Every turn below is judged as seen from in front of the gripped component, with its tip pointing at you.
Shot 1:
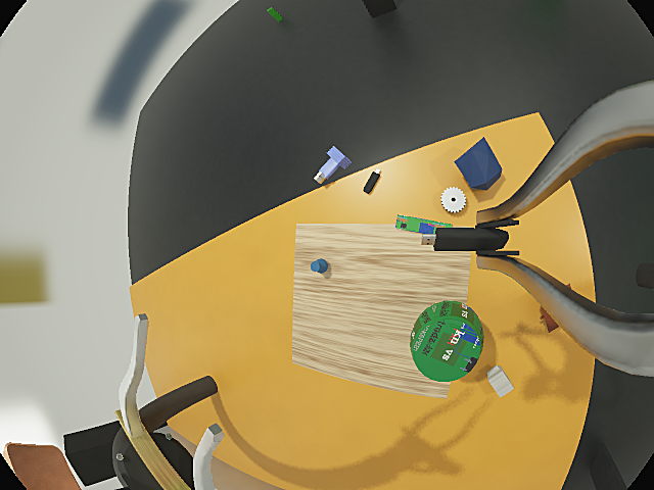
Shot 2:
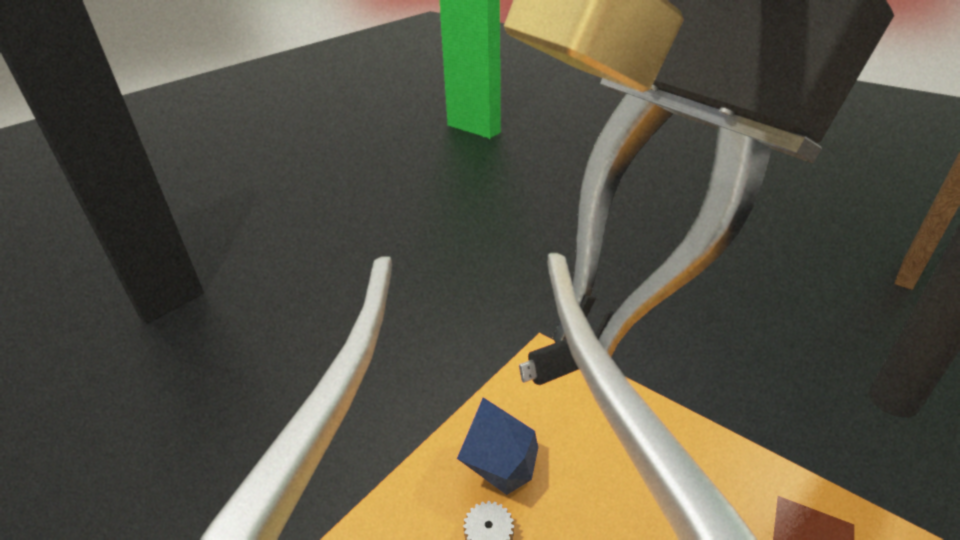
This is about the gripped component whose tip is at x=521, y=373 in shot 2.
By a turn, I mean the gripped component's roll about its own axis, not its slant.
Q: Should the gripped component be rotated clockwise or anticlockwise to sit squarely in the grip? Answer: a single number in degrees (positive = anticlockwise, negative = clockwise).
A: -32
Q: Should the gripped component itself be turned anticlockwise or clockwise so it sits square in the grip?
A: Clockwise
